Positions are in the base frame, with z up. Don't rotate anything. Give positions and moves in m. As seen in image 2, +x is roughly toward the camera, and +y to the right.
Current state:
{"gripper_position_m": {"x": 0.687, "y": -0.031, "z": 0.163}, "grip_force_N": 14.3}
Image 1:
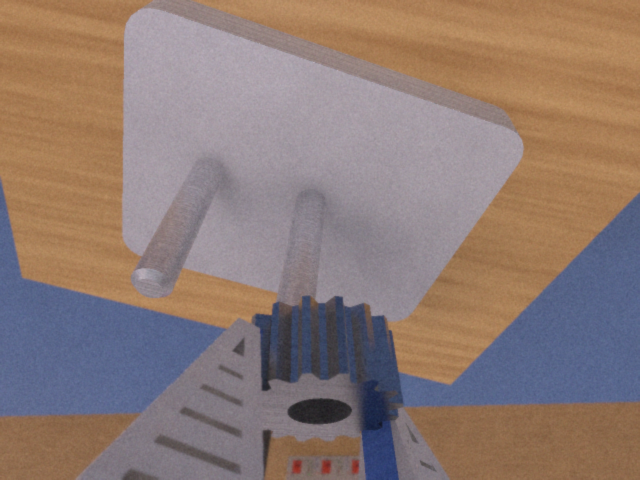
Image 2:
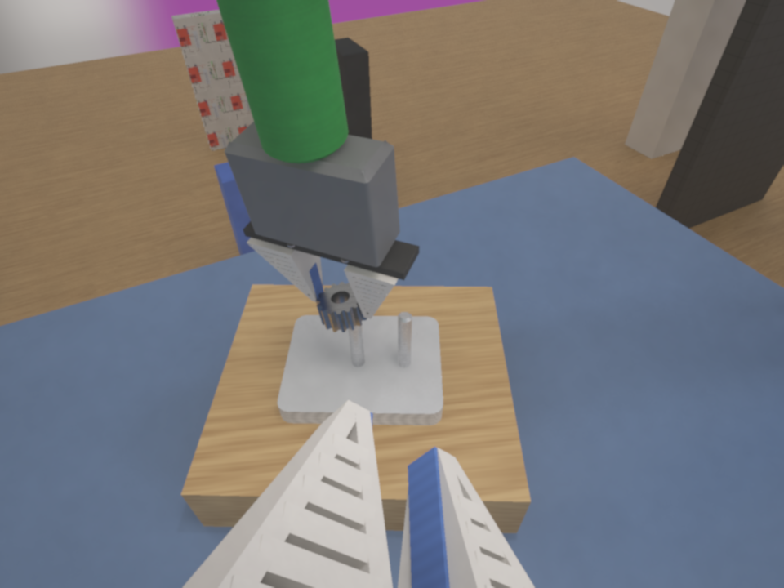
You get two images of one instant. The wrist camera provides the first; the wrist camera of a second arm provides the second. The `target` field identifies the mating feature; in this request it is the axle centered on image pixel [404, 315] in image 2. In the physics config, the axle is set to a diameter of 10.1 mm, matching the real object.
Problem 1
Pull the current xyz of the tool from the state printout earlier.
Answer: {"x": 0.687, "y": -0.031, "z": 0.163}
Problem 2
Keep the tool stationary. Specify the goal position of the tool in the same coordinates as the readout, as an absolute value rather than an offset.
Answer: {"x": 0.687, "y": -0.031, "z": 0.163}
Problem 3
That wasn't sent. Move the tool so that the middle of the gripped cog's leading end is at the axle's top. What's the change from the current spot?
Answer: {"x": -0.010, "y": 0.039, "z": -0.010}
